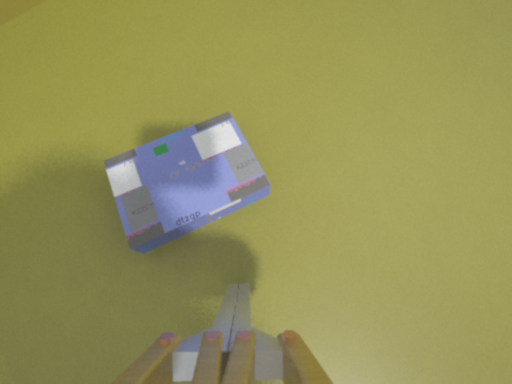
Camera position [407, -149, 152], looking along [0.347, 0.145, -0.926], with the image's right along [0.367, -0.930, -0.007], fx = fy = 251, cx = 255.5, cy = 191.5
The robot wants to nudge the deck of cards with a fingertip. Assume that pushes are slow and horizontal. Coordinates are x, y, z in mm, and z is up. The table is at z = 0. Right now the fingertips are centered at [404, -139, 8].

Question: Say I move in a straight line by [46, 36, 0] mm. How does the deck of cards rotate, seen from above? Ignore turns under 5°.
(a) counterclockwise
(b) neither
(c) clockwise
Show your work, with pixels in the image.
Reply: The push goes from [239, 292] to [214, 194].
In the image, it goes mostly up.
The center of mass is at [188, 178].
The push's line passes right of the center of mass.
Pushing up, right of the center of mass, turns it counterclockwise.
Answer: a

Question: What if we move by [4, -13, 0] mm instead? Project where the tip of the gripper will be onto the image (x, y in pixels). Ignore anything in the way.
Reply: [265, 293]
